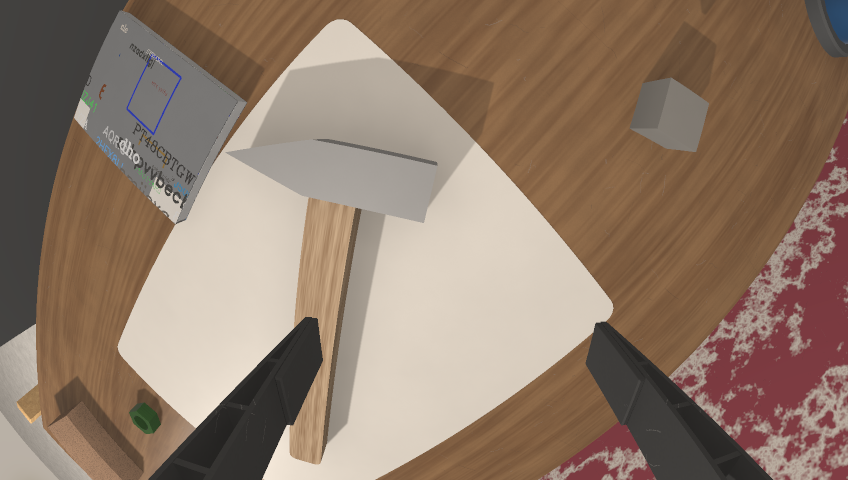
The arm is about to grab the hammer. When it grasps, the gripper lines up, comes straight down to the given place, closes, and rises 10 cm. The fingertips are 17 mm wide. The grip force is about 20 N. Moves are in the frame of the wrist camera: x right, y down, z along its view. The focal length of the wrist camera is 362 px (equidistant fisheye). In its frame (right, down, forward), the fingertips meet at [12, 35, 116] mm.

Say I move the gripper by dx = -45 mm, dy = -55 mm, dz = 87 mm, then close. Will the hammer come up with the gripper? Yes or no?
Yes

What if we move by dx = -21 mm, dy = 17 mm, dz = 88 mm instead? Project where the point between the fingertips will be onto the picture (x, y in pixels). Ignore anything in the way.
[408, 330]

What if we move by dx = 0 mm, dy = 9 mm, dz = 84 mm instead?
[444, 319]
